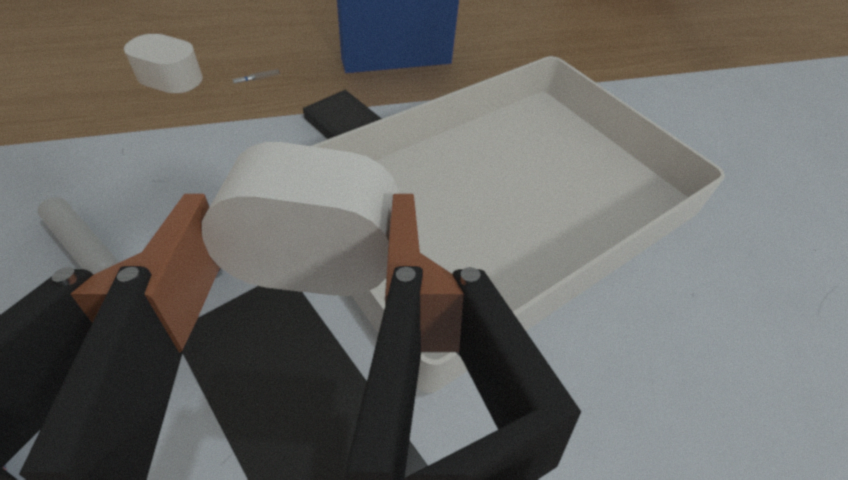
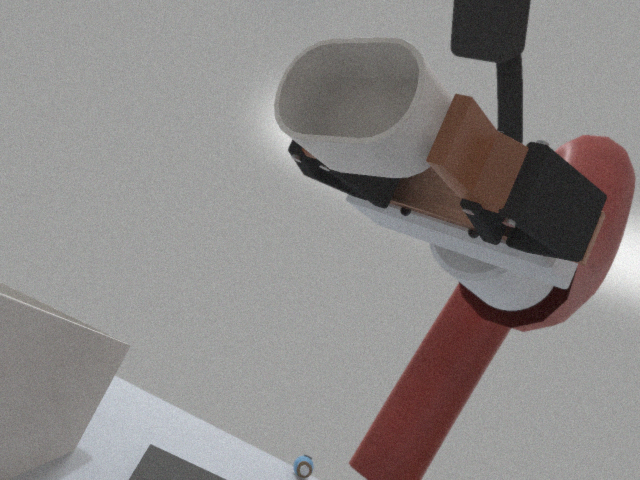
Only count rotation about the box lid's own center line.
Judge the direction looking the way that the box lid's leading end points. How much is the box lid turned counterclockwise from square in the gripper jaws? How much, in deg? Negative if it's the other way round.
-9
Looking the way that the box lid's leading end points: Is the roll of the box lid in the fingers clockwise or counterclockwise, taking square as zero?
clockwise
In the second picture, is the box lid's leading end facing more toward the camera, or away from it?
toward
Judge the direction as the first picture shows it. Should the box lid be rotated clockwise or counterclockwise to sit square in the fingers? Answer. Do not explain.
counterclockwise
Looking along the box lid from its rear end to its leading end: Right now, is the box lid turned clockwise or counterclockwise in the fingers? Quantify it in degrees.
clockwise, 9 deg
